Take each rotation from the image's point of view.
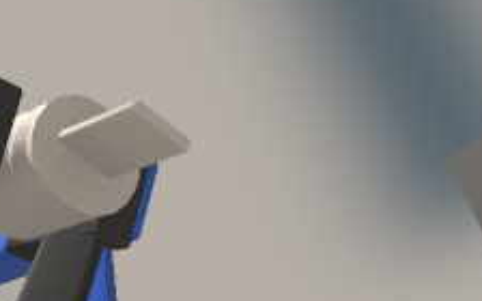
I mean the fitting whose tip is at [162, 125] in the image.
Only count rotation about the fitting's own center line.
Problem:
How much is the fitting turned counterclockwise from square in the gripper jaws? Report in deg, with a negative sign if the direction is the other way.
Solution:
-13

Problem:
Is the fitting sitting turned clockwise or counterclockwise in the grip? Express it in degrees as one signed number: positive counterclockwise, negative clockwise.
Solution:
-13
